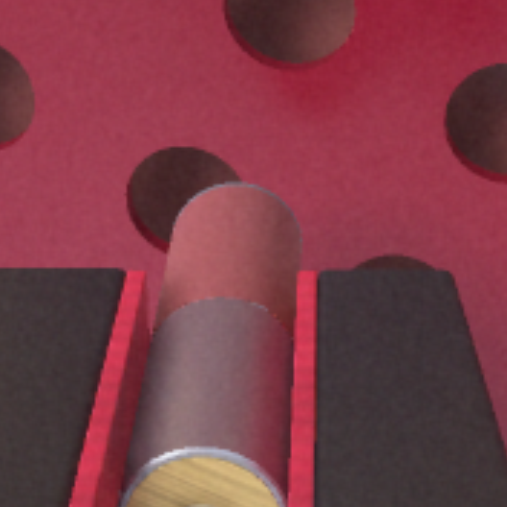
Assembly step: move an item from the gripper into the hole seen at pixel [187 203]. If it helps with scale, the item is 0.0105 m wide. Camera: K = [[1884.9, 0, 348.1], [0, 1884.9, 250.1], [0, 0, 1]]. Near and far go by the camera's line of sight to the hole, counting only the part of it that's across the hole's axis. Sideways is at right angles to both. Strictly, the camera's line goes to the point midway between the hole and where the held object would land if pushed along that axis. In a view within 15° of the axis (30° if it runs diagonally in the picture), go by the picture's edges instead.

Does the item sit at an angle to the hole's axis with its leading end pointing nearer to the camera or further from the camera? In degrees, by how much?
Further, 8°

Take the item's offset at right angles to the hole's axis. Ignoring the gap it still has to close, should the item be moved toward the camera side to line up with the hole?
No

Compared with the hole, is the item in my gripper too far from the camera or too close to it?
It's too close to the camera.

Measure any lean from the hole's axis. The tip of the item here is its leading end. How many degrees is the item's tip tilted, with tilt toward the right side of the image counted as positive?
-6°

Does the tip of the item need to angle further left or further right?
Further right

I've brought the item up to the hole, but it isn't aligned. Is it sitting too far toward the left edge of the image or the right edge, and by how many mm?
The right edge, 5.1 mm

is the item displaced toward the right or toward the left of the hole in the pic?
toward the right

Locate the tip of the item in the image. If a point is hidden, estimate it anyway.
(237, 241)

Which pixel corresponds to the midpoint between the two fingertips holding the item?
(224, 359)

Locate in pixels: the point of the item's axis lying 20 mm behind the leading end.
(224, 350)

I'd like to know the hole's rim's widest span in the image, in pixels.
126 px

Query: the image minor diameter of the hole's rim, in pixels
109 px

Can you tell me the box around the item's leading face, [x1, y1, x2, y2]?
[174, 183, 299, 298]

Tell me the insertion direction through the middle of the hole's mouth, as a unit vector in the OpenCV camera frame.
[0.13, -0.46, 0.88]

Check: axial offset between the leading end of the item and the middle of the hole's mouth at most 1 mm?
No

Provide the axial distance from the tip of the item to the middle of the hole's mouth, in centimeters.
1.59 cm

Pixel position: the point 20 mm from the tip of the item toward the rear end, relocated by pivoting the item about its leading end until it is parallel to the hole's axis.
(185, 370)

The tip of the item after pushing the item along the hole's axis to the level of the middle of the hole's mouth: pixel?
(270, 158)

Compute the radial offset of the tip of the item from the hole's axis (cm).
0.91 cm
